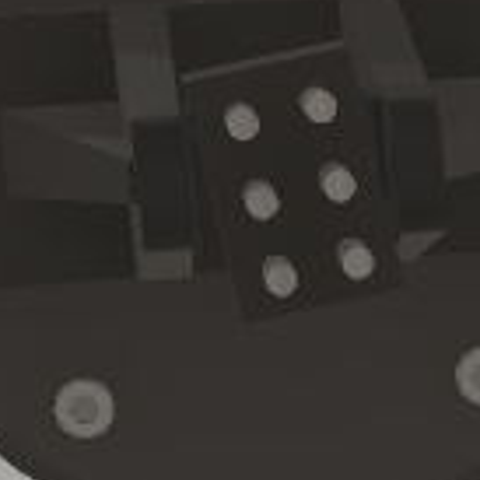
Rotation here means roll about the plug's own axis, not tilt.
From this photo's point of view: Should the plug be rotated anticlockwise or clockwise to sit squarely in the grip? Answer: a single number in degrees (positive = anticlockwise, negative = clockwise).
-9
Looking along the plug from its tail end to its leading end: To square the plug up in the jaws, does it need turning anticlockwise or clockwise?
Anticlockwise
